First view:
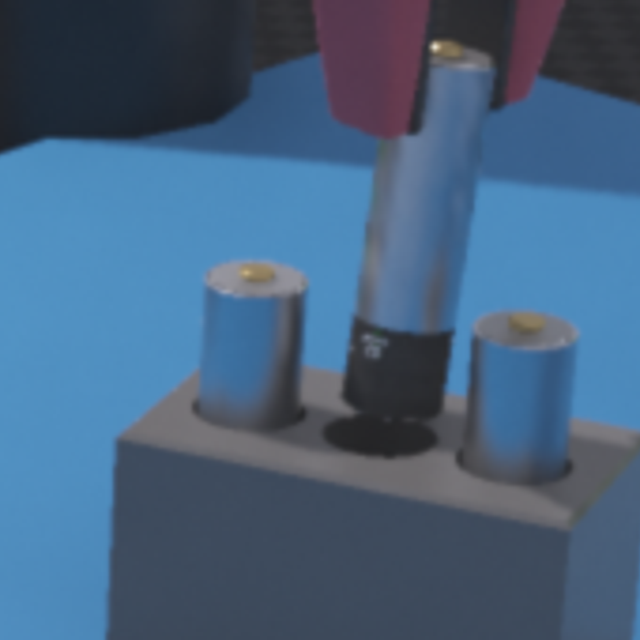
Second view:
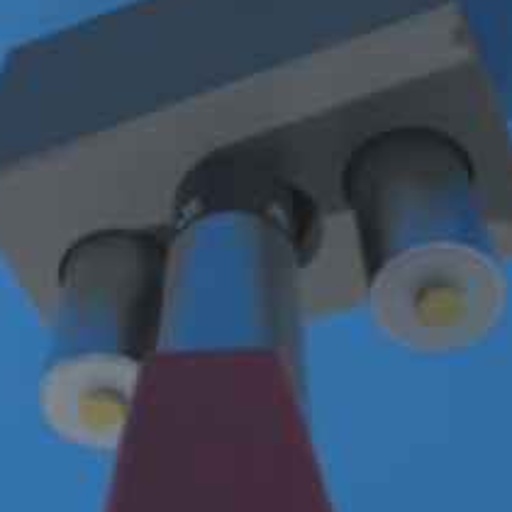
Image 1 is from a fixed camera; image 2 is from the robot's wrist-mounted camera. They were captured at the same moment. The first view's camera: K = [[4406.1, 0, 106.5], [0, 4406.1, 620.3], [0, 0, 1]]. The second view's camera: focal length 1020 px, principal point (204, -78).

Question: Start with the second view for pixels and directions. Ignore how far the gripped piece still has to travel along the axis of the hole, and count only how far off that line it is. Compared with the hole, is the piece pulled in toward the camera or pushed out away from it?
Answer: Pulled in

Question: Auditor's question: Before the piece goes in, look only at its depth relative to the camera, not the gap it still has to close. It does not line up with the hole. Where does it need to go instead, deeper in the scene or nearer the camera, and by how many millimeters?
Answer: Deeper in the scene, 5.7 mm

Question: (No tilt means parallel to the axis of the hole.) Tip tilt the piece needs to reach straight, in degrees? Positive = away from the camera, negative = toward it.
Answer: -6.5°

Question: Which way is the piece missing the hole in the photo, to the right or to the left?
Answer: It's missing it to the left.
